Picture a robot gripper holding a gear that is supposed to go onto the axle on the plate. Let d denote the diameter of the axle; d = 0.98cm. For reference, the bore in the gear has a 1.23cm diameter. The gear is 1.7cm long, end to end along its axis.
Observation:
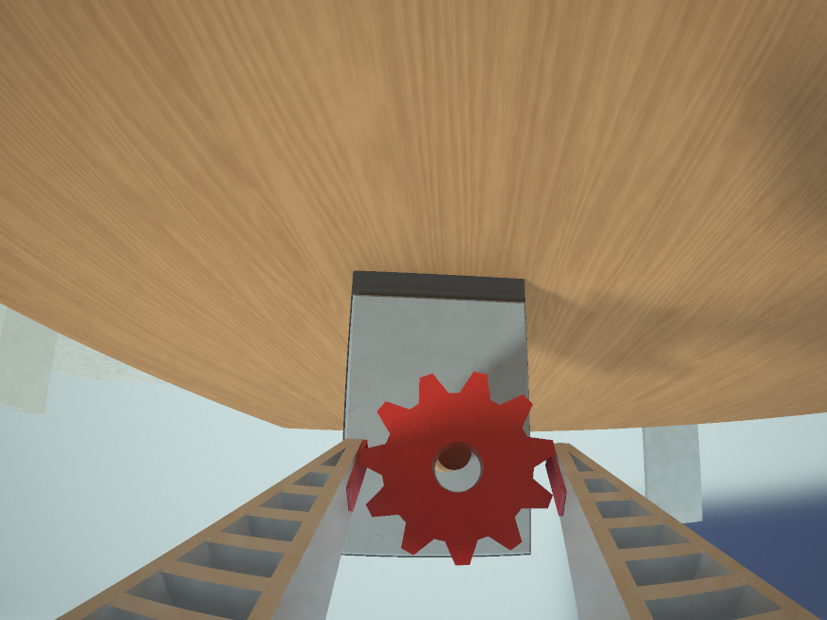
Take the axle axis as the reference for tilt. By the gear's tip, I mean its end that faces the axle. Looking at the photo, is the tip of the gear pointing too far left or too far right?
It's pointing too far right.
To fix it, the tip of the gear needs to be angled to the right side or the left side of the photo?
It needs to be angled to the left side.
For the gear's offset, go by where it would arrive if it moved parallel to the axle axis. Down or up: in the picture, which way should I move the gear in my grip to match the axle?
up
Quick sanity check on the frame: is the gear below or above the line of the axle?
Below
